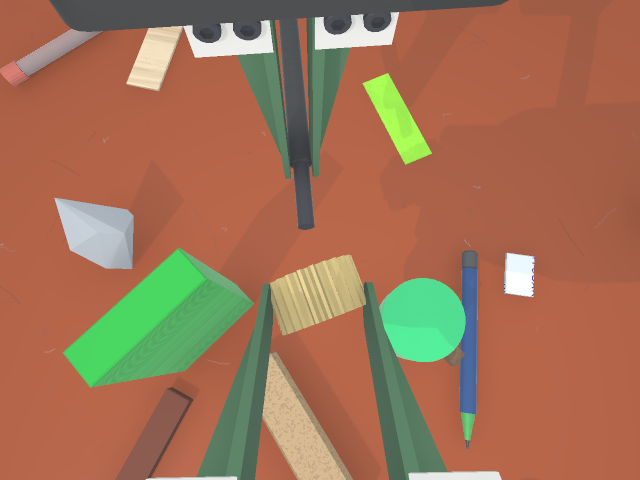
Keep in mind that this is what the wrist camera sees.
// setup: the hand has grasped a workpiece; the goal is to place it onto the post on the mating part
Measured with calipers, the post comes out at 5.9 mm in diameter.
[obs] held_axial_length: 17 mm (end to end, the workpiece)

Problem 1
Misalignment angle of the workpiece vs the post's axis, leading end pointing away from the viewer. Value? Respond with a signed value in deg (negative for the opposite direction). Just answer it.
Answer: -9
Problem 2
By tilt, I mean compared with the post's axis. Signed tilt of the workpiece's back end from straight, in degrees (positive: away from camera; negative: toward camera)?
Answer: +9°
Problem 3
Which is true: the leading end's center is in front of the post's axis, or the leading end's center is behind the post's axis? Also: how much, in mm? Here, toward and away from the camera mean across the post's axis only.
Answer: 3.7 mm behind
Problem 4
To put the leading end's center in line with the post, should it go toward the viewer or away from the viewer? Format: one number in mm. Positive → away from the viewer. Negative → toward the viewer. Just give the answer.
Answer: -3.7
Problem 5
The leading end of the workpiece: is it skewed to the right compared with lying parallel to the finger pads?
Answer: No
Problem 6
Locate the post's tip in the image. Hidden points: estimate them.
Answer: (306, 226)
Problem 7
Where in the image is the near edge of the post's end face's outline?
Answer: (306, 223)
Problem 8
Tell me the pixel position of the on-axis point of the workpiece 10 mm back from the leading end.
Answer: (318, 298)
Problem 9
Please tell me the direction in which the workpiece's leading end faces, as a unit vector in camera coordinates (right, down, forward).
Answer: [-0.35, -0.92, 0.16]
